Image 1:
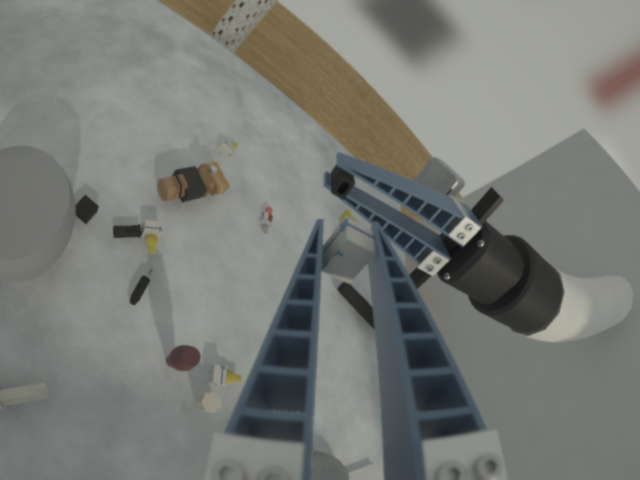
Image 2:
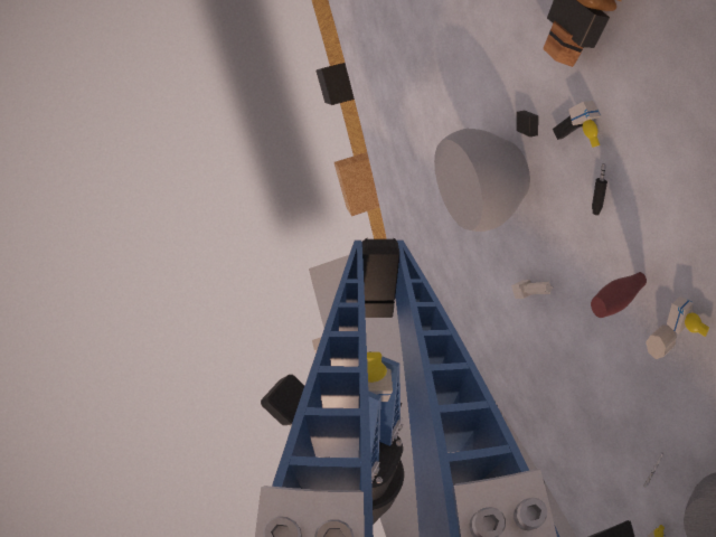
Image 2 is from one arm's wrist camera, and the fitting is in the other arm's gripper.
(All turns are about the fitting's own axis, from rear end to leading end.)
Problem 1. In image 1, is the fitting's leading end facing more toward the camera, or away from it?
Away
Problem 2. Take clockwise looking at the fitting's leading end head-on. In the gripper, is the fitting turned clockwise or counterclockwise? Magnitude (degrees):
Counterclockwise, 29°
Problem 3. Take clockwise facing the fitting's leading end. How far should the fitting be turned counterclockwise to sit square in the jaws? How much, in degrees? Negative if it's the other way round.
-29
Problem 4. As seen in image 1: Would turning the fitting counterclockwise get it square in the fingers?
Yes
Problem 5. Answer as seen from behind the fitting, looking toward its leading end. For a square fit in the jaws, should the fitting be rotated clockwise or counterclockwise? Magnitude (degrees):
Counterclockwise, 29°
